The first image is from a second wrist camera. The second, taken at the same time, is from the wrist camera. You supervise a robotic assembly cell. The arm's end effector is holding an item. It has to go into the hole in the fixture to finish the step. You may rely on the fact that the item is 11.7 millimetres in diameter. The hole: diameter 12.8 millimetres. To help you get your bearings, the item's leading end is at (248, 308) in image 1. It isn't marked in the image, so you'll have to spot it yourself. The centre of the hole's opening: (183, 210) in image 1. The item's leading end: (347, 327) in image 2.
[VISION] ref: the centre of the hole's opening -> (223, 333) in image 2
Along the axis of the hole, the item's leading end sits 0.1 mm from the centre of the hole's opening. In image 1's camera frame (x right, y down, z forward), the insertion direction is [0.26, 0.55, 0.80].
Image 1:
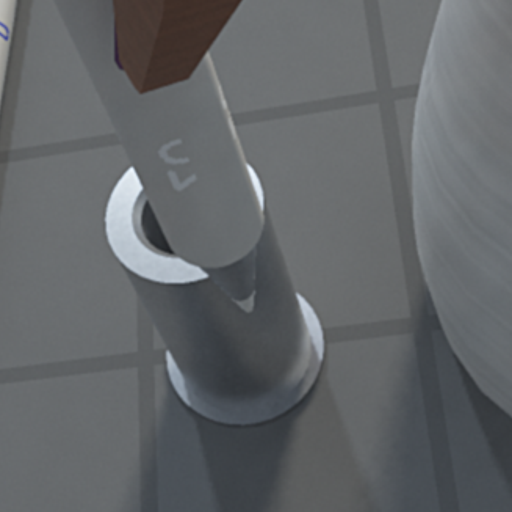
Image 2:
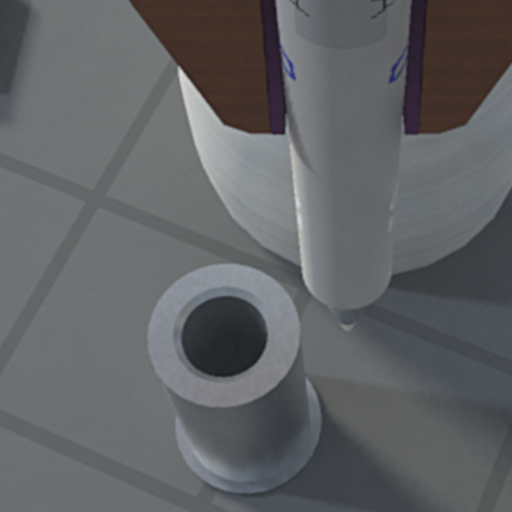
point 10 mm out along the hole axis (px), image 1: (166, 172)
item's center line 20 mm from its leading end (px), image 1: (218, 232)
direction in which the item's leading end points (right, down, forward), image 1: [0.26, 0.55, 0.80]
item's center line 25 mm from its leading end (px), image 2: (346, 258)
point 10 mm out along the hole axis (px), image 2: (216, 308)
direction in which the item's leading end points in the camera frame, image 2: [0.00, 0.42, 0.91]
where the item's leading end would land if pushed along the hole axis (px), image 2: (347, 327)
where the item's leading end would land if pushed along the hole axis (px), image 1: (248, 308)
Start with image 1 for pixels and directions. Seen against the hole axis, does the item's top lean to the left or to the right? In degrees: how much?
0 degrees
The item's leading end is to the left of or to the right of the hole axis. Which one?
right
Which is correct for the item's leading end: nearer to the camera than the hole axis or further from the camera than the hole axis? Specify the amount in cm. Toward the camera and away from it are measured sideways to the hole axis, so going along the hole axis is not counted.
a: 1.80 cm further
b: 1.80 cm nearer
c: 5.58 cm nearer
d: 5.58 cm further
b
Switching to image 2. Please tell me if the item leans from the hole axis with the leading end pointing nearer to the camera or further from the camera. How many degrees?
0 degrees
